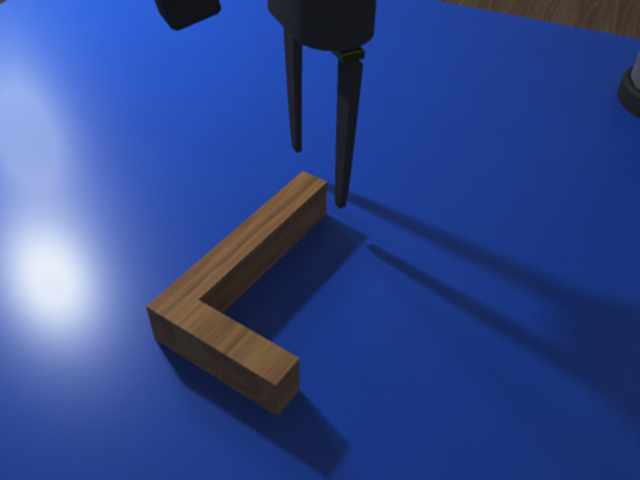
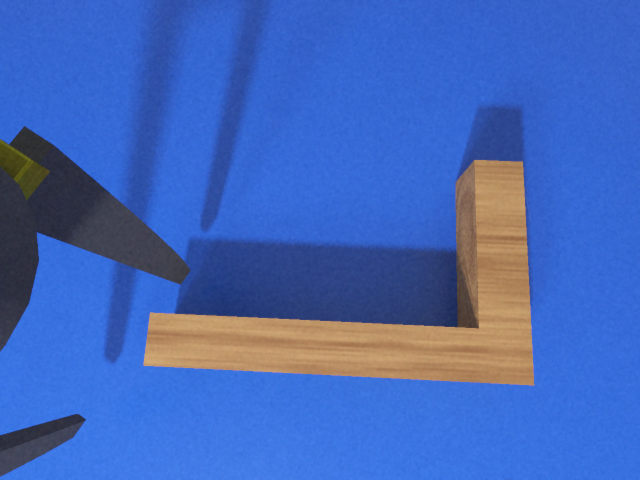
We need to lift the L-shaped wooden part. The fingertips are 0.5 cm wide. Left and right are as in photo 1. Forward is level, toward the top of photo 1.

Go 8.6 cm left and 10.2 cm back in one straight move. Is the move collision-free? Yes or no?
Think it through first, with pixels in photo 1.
Path of the gripper's tip: [317, 176] to [182, 275]
Height above the table: 2.3 cm to 2.3 cm
After 12.6 cm, a finger hits the L-shaped wooden part at [207, 306].
Answer: No
